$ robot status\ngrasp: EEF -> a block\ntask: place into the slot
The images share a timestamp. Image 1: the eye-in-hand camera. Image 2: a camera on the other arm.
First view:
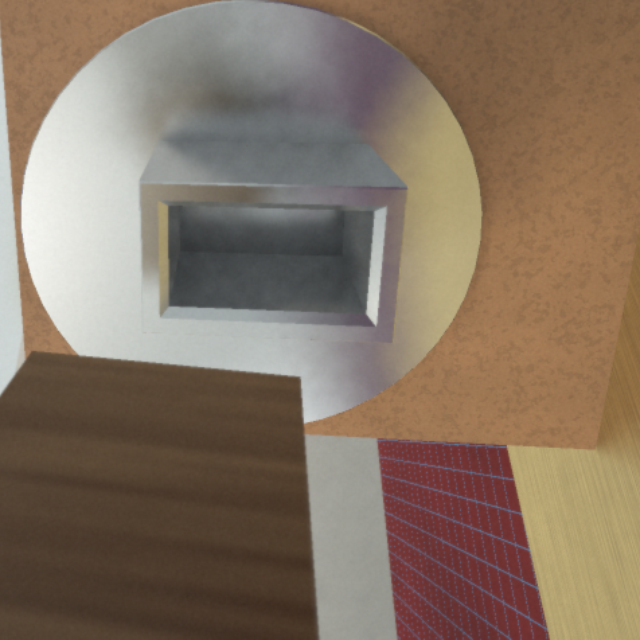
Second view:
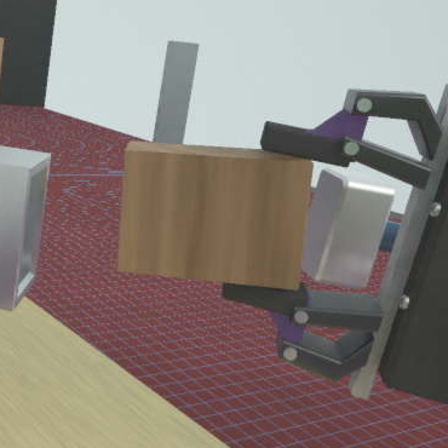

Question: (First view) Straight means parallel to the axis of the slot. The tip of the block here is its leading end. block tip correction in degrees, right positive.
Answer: -4
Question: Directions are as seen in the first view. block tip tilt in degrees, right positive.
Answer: 4
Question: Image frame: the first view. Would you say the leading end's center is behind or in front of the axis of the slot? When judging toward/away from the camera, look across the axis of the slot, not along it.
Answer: Behind
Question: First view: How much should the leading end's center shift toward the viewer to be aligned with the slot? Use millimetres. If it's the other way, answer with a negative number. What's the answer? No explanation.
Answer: 12.6
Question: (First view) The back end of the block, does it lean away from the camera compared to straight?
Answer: No
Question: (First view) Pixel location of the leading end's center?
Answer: [162, 427]
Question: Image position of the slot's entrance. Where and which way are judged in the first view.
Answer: [268, 264]
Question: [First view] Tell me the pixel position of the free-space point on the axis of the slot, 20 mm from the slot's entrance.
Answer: [275, 313]
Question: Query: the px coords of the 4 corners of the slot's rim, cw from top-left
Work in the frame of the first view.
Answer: [166, 208], [377, 214], [368, 318], [167, 311]
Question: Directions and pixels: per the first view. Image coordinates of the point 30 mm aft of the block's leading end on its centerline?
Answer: [112, 607]
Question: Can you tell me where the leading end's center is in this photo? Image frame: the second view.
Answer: [123, 204]
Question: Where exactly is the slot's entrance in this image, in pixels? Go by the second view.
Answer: [33, 229]
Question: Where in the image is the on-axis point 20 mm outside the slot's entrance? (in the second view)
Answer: [79, 238]
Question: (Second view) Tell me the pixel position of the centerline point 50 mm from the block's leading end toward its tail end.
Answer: [259, 215]
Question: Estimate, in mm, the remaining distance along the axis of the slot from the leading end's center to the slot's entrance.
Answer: 36.7 mm
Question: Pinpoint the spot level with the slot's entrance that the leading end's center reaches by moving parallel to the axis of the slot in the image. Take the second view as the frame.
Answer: [31, 188]
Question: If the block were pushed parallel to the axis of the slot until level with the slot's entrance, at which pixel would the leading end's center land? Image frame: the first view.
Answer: [181, 309]
